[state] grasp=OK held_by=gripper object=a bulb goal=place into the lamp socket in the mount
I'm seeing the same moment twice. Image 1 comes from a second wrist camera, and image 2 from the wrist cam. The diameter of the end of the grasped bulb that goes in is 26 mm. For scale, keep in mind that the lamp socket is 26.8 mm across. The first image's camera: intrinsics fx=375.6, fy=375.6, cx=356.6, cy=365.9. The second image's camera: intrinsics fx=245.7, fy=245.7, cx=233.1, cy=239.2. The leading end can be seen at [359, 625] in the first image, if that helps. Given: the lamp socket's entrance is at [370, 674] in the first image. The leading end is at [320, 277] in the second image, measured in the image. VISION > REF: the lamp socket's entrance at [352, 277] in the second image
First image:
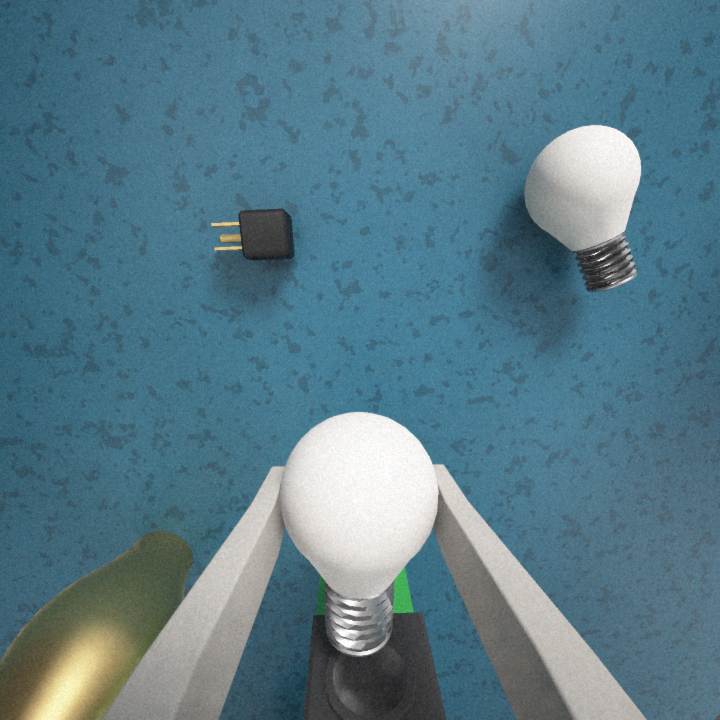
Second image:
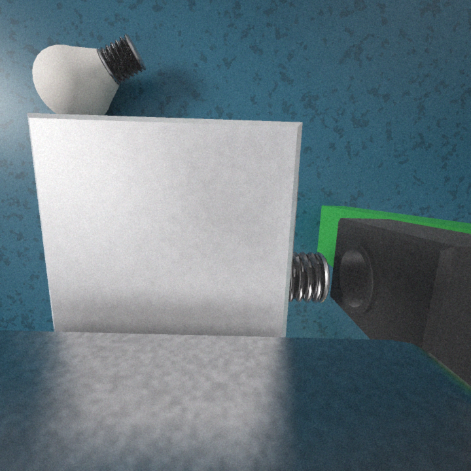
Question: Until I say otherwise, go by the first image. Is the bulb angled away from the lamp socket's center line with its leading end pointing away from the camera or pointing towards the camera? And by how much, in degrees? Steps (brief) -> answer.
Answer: Leading end at [359, 625]
50 mm back along its center line: [359, 510]
If it were straight, that would be at [359, 510]
The difference has a component of 0.0 px towards the camera
At about 1.77 px/mm, that's 0.0 / 1.77 = 0.0 mm
Its rear end leans asin(0.0 / 50) = 0° that way
=> 0 degrees
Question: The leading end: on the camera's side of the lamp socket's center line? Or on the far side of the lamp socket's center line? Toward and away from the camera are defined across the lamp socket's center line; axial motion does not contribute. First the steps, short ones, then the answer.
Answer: The first image: leading end at [359, 625], lamp socket at [370, 674]
The second image: leading end at [320, 277], lamp socket at [352, 277]
Let g be the gap along the axis, d the offset away from the first image's camera, and s the offset to the right in the first image
s ≈ -4.2 mm
In the first image it looks 14.1 mm out along the axis: 0.6 g + 0.8 d + 0.02 s = 14.1
In the second image it looks 14.4 mm out along the axis: 0.9 g + 0.41 d - 0.17 s = 14.4
Solving: g = 10.8 mm, d = 9.6 mm
=> far side
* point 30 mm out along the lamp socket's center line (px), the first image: [370, 606]
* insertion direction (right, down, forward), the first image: [0.00, 0.97, 0.24]
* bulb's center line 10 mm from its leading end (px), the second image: [300, 276]
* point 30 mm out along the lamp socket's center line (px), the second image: [288, 275]
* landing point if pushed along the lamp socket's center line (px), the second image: [342, 277]
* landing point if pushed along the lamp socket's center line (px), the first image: [359, 648]
